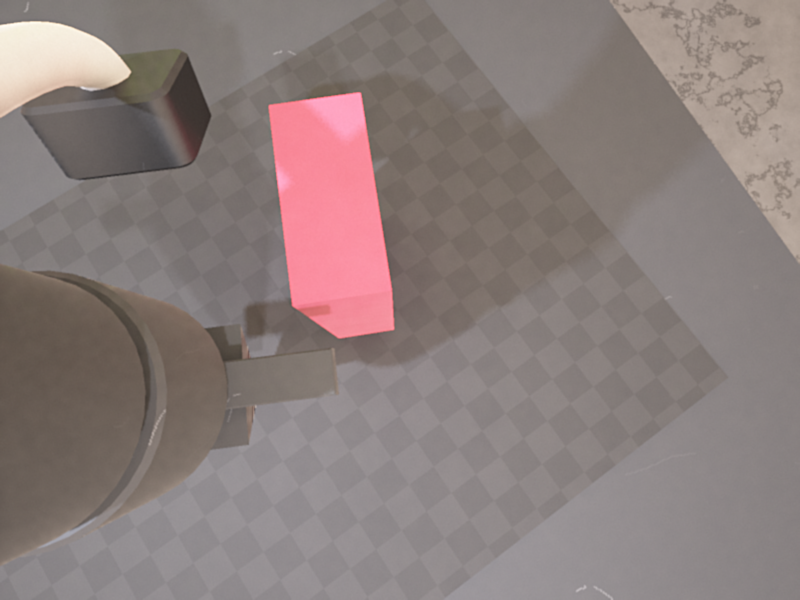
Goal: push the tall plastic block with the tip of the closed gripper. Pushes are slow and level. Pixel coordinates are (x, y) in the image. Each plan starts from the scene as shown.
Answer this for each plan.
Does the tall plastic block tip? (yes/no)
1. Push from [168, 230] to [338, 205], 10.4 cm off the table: yes
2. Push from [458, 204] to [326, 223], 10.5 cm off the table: yes
